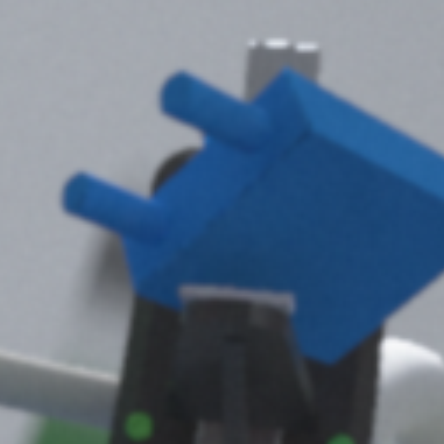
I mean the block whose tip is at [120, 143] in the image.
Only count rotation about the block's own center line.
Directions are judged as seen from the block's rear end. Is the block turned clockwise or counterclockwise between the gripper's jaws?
clockwise
